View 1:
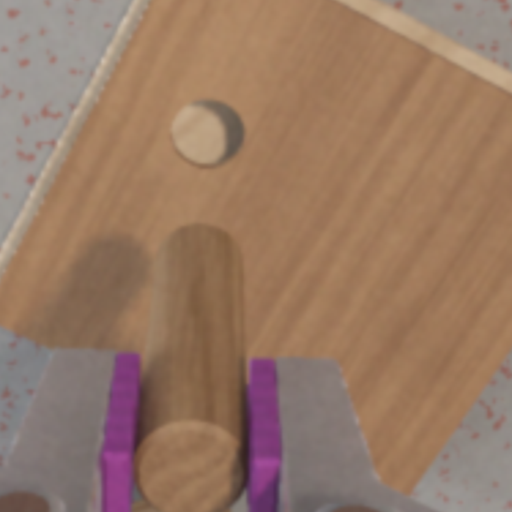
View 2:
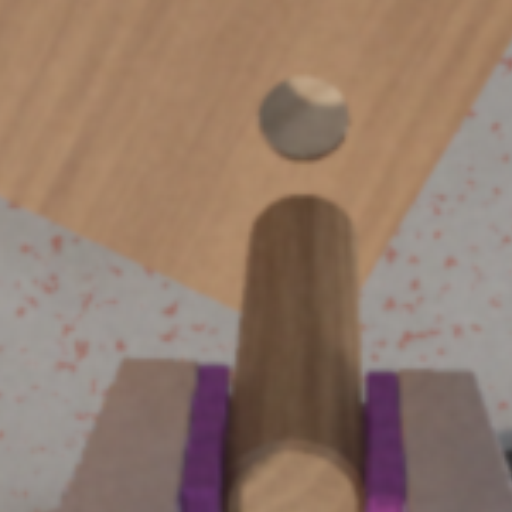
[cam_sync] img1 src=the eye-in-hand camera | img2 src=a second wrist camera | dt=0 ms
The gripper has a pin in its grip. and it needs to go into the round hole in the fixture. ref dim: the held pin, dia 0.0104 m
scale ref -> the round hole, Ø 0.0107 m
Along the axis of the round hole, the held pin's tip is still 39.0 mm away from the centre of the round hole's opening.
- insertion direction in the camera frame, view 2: [0.01, -0.36, 0.93]
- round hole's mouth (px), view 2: [303, 120]
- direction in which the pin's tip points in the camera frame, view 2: [0.01, -0.36, 0.93]
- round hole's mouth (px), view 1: [208, 134]
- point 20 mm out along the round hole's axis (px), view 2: [300, 186]
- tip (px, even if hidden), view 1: [199, 261]
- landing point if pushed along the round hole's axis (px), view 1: [203, 148]
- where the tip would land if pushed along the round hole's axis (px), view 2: [308, 102]
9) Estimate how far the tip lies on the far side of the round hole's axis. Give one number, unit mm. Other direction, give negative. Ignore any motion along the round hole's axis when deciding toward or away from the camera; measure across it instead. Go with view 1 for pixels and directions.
+2.2
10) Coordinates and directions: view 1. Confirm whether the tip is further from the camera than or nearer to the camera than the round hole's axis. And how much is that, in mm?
further, 2.2 mm
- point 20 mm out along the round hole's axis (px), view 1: [206, 185]
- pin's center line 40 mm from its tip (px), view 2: [294, 467]
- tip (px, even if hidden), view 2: [303, 242]
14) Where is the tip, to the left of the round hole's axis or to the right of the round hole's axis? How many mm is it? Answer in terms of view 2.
right, 0.5 mm
